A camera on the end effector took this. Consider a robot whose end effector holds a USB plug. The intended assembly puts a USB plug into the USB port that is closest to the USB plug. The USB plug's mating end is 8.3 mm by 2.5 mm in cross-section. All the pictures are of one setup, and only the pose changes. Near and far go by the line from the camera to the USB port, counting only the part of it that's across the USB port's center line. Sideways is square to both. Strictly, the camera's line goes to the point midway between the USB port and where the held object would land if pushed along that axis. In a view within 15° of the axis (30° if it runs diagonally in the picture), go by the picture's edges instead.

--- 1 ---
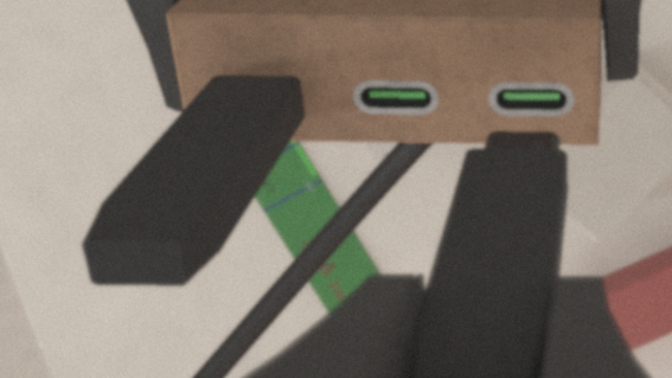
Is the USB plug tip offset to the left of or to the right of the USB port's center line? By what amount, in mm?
0.0 mm
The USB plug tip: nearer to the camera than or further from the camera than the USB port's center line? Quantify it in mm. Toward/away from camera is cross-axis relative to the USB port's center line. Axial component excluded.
0.0 mm
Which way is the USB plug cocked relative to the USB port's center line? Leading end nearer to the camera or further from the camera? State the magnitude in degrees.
0°
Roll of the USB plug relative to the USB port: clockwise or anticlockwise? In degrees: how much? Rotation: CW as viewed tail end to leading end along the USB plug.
0°
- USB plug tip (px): (523, 140)
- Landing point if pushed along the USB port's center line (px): (531, 99)
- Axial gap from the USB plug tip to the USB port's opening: 10.5 mm

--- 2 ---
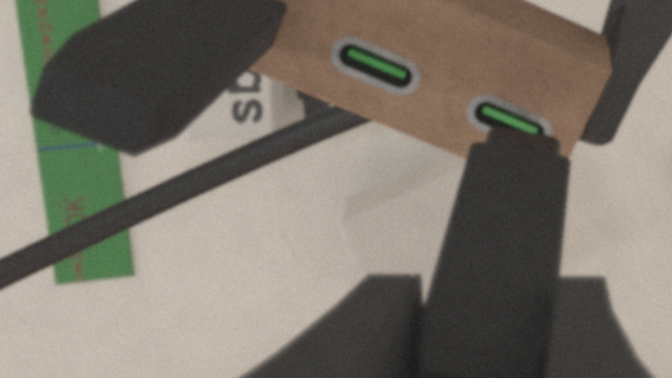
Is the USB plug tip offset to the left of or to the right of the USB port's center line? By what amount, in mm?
Right, 1.9 mm
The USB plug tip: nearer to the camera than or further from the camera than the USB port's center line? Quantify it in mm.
Further, 0.3 mm
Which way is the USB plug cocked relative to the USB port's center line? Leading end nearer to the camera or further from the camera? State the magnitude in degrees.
Nearer, 7°
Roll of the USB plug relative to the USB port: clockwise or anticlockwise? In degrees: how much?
Anticlockwise, 15°
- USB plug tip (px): (523, 140)
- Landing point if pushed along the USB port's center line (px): (525, 127)
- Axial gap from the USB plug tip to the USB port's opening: 4.1 mm

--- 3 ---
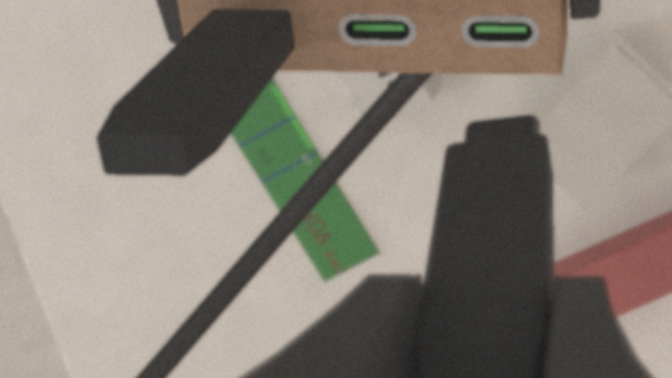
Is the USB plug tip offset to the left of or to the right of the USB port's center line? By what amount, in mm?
Right, 3.2 mm
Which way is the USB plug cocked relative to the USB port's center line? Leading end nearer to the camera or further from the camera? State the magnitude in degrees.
Nearer, 2°
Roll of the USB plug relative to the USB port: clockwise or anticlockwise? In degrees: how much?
Anticlockwise, 7°
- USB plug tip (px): (502, 126)
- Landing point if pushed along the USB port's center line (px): (523, 37)
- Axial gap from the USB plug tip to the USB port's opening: 26.1 mm

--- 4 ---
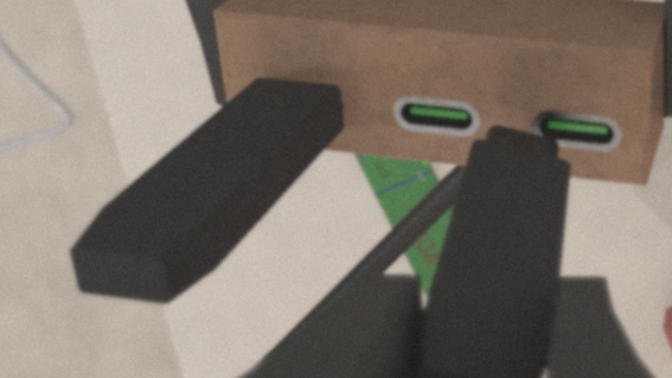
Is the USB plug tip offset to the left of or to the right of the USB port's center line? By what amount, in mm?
Left, 4.8 mm
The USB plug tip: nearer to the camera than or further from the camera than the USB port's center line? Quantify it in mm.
Further, 3.0 mm
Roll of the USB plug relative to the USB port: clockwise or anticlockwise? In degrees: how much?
Clockwise, 14°
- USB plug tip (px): (523, 140)
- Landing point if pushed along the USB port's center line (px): (527, 131)
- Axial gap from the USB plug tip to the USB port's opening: 2.0 mm
